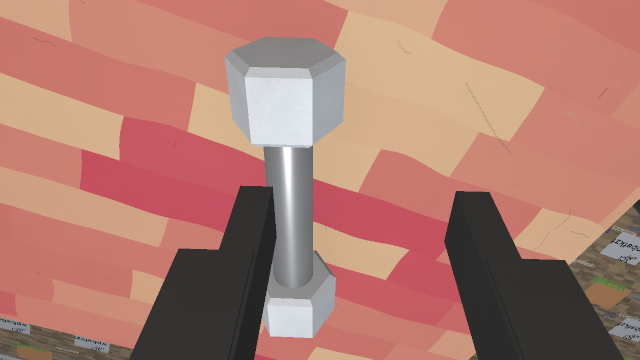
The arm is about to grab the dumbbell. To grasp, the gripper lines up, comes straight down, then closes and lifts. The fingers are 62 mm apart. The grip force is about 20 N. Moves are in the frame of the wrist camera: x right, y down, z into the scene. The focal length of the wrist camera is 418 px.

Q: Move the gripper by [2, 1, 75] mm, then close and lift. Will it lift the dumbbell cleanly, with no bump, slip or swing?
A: No.

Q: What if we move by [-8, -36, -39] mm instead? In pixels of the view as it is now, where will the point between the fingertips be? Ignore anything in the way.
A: [345, 88]

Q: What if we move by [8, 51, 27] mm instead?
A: [374, 329]
